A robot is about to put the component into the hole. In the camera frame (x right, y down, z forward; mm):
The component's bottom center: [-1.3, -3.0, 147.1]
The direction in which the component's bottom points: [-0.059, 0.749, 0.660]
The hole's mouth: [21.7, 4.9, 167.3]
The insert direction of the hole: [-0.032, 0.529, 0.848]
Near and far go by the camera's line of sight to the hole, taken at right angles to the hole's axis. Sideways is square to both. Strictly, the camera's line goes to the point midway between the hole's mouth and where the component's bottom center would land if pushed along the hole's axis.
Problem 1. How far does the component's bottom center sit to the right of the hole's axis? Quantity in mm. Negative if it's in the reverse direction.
-23
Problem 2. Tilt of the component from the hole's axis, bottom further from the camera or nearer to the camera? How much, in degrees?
17° nearer
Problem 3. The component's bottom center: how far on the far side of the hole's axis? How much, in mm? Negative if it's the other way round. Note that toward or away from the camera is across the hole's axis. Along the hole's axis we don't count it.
-8
